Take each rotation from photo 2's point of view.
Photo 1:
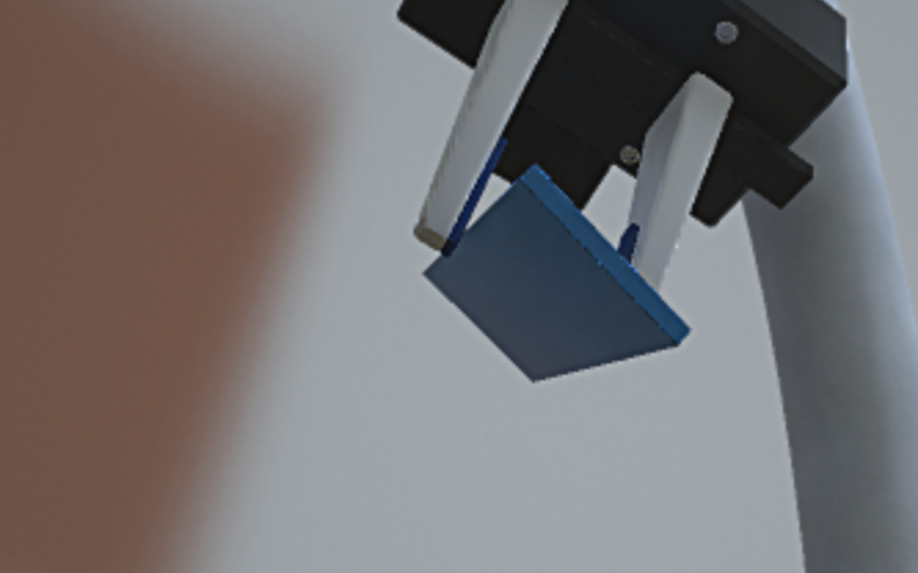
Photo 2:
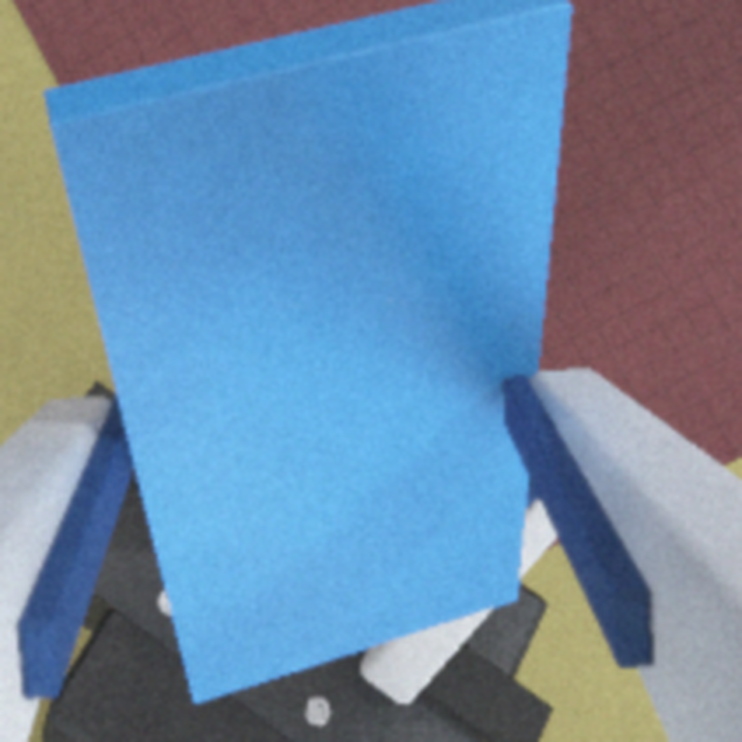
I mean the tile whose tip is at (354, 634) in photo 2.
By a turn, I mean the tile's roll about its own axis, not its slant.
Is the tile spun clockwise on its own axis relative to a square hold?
no
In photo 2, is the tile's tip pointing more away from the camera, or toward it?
away
